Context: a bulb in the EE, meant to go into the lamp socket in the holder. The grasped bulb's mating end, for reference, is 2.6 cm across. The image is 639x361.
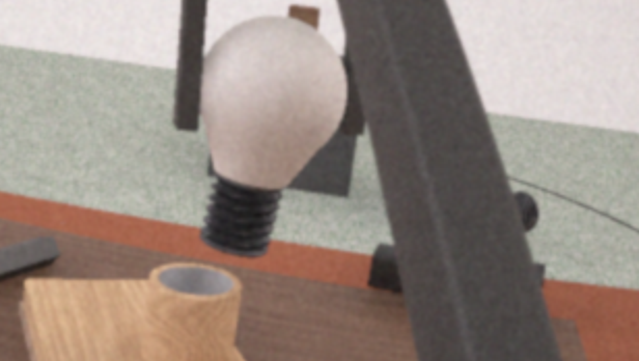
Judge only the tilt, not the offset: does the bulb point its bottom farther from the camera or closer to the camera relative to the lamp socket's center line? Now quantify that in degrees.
closer, 2 deg

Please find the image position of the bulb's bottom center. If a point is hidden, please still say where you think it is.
(233, 245)

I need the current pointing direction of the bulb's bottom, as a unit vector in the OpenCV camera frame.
[-0.21, 0.97, 0.13]

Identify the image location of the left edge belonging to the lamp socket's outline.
(158, 275)

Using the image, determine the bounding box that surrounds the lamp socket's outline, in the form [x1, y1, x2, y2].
[158, 266, 233, 295]

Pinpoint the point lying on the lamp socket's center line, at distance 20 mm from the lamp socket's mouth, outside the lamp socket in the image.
(202, 228)

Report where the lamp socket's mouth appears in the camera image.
(195, 280)

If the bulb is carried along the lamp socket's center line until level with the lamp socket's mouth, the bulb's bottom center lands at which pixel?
(228, 281)
